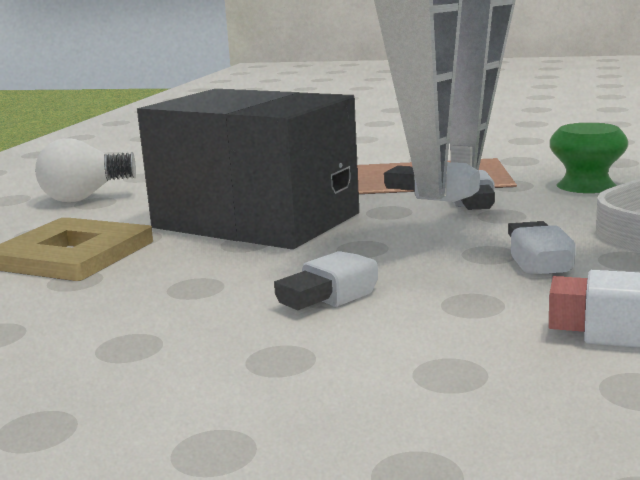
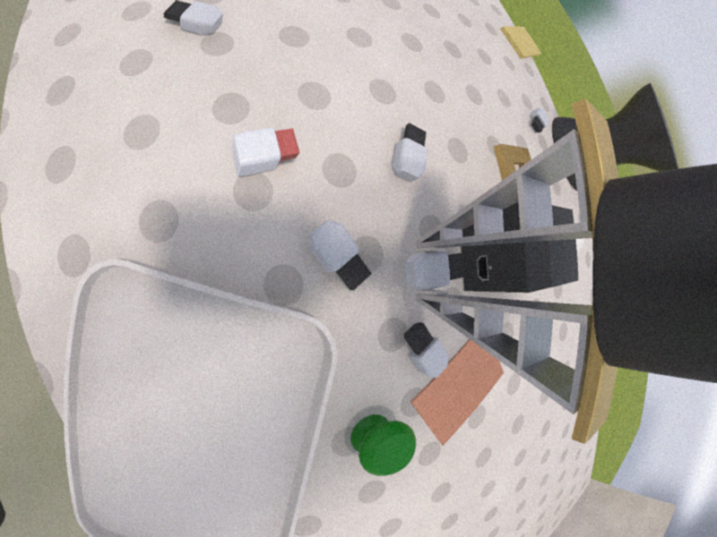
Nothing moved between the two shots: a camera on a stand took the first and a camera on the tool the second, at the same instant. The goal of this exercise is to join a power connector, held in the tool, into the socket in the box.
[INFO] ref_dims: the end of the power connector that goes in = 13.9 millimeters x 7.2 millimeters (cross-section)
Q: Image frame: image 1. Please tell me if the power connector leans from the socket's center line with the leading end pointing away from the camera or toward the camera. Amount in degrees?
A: Toward, 4°

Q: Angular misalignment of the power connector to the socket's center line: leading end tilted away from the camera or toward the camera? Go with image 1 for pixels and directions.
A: Toward

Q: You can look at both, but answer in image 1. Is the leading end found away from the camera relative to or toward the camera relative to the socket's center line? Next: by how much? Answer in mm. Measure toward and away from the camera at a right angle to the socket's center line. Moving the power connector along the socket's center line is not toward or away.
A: Toward, 4.3 mm

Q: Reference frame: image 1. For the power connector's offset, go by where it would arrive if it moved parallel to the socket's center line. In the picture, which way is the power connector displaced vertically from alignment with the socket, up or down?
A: Up

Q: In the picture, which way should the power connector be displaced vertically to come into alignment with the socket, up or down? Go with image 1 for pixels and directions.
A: Down
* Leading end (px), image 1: [390, 177]
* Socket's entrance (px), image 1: [341, 180]
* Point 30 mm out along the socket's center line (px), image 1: [403, 186]
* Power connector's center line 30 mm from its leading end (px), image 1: [460, 182]
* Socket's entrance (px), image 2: [482, 268]
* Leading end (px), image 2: [459, 265]
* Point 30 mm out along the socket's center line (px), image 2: [449, 271]
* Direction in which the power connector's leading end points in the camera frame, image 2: [0.89, -0.13, 0.44]
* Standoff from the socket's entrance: 25.7 mm
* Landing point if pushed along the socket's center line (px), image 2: [487, 262]
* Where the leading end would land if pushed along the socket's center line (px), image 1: [336, 172]

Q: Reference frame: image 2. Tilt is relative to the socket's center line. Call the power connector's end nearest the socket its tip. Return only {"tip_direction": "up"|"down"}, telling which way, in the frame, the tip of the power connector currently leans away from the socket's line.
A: {"tip_direction": "up"}

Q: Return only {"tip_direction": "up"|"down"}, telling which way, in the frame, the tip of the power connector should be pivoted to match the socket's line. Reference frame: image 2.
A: {"tip_direction": "down"}
